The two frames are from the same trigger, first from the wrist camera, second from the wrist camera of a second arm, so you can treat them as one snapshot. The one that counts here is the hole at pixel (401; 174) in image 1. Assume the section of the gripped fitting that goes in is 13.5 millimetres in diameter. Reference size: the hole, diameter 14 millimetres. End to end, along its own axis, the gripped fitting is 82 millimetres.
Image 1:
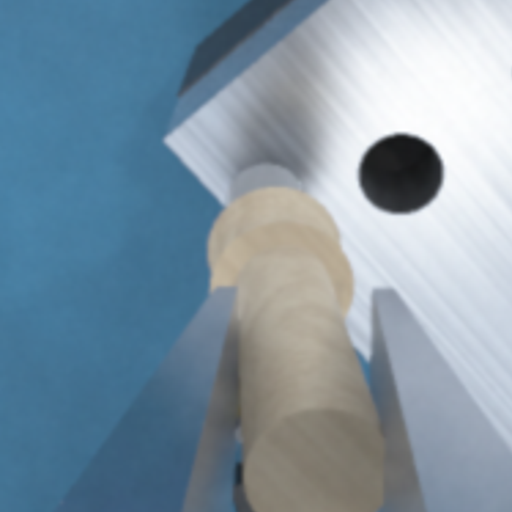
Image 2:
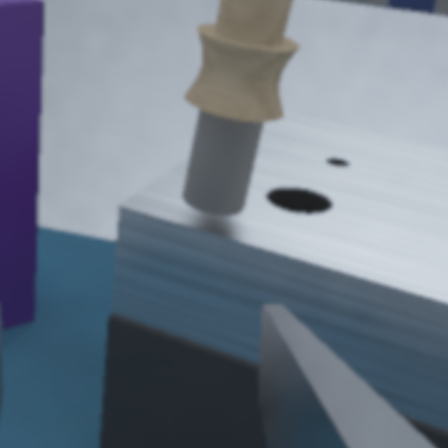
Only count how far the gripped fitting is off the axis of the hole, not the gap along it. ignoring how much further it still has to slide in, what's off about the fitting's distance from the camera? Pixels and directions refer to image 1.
it's too far

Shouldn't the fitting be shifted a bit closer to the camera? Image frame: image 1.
Yes

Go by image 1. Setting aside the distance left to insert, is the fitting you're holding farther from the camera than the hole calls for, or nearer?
Farther

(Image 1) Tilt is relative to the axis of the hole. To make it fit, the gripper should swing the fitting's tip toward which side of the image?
Right

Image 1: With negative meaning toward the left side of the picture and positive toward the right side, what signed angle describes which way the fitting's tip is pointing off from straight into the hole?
-6°

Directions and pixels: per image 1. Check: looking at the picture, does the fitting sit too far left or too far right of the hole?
Too far left

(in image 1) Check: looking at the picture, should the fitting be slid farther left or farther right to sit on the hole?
Farther right

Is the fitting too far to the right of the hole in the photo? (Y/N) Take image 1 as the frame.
N
